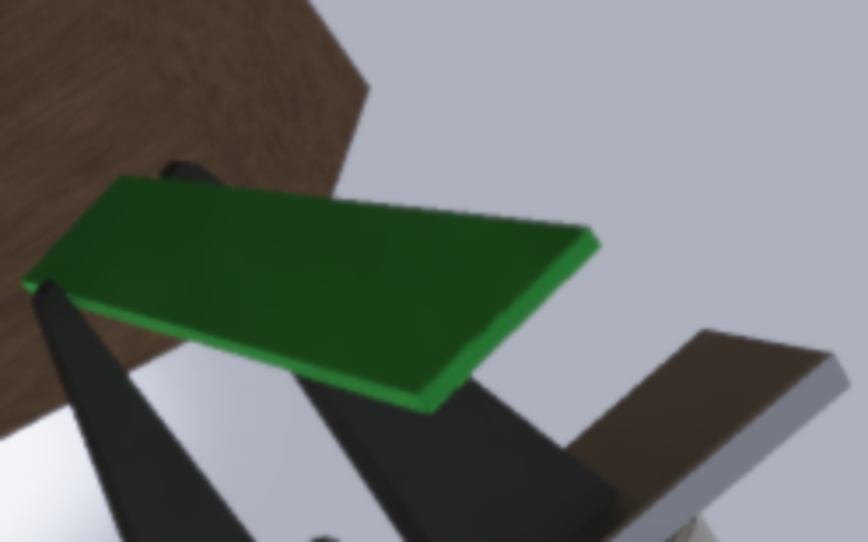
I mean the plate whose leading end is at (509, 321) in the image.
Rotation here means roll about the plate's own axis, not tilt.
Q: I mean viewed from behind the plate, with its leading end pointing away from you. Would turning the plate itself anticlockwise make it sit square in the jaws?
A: Yes
